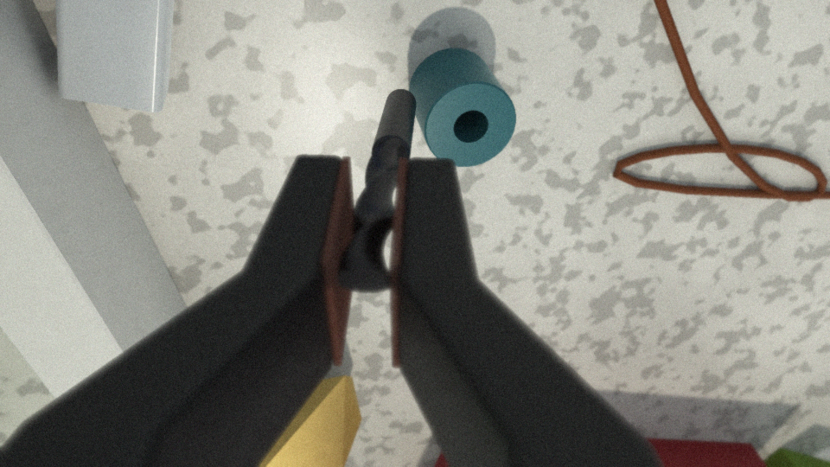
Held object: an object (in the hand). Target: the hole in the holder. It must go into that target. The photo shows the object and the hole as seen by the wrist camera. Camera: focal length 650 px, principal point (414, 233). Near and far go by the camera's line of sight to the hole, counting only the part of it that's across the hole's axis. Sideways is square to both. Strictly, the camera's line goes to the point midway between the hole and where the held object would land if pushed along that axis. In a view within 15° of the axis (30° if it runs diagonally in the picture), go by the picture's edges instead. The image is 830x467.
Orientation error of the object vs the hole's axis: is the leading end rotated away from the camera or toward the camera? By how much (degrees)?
Away, 15 degrees
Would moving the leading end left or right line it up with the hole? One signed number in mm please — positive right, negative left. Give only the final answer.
11
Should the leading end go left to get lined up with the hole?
No
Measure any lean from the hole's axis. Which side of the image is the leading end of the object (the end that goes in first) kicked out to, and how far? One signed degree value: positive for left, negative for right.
-6°
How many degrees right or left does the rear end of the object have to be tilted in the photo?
6° right.
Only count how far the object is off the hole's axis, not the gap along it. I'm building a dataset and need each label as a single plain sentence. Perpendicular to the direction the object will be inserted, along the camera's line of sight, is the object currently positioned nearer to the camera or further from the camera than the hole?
It is positioned nearer to the camera.
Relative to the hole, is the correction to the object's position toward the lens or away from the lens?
Away from the lens
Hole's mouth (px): (471, 126)
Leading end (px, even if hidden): (401, 103)
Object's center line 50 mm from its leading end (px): (381, 199)
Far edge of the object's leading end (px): (406, 114)
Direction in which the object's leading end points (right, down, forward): [0.03, -0.43, 0.90]
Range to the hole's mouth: 14.9 cm
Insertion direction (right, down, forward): [-0.18, -0.58, 0.79]
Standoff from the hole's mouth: 11 mm
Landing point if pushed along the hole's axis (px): (392, 81)
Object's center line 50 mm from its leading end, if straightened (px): (460, 258)
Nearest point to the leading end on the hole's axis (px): (483, 149)
